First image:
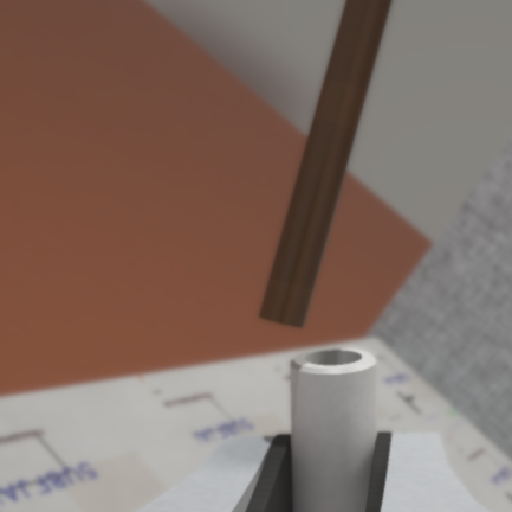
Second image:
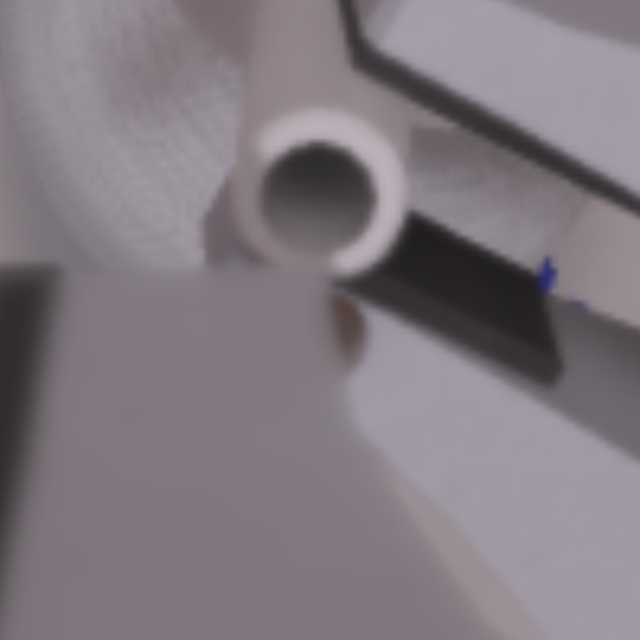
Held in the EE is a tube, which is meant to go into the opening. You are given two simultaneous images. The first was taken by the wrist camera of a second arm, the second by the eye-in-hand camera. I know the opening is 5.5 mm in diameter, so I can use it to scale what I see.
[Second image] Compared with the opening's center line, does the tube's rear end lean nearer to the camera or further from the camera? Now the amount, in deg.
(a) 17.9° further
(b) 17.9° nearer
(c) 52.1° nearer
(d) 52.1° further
b
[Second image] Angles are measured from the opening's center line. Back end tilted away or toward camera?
toward
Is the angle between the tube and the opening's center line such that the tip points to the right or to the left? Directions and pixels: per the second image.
right
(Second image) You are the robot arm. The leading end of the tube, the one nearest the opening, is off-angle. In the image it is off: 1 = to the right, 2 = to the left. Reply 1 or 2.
1
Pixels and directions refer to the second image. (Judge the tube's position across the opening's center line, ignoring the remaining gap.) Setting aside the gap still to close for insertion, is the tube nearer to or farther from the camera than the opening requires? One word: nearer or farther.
farther
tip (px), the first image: (281, 322)
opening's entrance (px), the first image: (333, 357)
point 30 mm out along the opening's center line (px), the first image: (329, 33)
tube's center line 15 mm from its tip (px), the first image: (324, 163)
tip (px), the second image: (322, 337)
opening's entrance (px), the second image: (317, 198)
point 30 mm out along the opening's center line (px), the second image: (295, 437)
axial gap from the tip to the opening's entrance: 4.1 mm
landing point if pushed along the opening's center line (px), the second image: (325, 306)
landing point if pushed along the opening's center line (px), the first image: (282, 365)
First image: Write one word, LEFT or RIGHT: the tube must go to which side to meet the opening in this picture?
RIGHT
